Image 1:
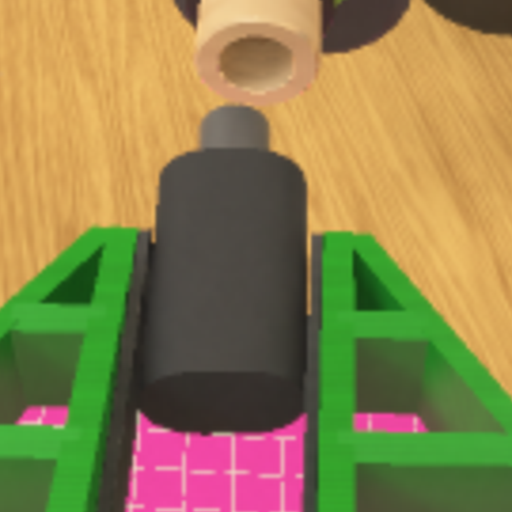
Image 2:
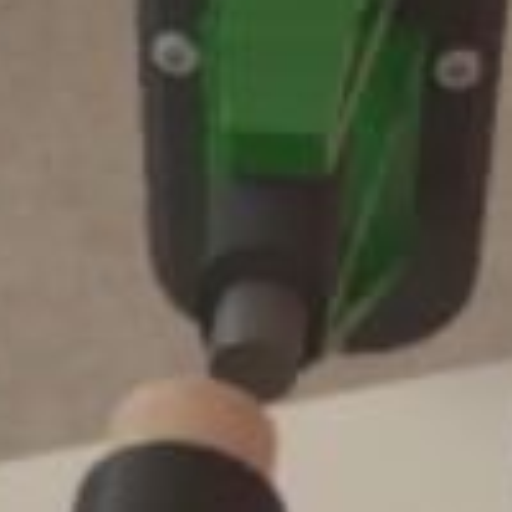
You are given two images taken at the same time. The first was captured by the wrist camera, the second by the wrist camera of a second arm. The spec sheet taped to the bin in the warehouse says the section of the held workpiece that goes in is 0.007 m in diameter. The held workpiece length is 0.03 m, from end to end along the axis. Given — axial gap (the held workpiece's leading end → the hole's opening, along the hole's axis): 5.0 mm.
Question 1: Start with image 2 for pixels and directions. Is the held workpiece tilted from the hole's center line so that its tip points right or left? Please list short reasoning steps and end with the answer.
Tip at (251, 373)
20 mm back along its center line: (280, 218)
If it were straight, that would be at (274, 213)
The difference has a component of 6.6 px right
At about 11.74 px/mm, that's 6.6 / 11.74 = 0.6 mm
Its back end leans asin(0.6 / 20) = 2° that way, so its tip points left
Answer: left

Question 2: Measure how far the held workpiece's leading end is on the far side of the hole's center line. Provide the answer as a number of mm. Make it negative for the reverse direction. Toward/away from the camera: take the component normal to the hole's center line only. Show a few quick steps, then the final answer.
Image 2: tip at (251, 373), hole at (195, 433)
Image 1: tip at (235, 126), hole at (256, 65)
Let g be the gap along the axis, d the offset away from image 2's camera, and s the offset to the right in image 2
s ≈ 3.5 mm
In image 2 it looks 5.3 mm out along the axis: 0.72 g - 0.7 d + 0.01 s = 5.3
In image 1 it looks -1.7 mm across the axis (right is positive): 0.98 d + 0.18 s = -1.7
Solving: g = 5.0 mm, d = -2.4 mm
Answer: -2.4
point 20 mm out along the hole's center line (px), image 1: (245, 223)
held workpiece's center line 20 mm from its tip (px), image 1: (227, 297)
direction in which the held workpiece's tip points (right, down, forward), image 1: [-0.04, -0.70, 0.71]
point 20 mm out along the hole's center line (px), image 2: (224, 265)
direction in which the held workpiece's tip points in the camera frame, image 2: [-0.12, 0.65, -0.75]
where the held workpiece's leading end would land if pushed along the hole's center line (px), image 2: (244, 419)
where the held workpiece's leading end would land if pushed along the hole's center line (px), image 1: (238, 90)

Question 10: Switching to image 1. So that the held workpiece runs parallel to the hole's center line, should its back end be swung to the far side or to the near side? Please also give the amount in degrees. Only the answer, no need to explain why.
1° to the near side
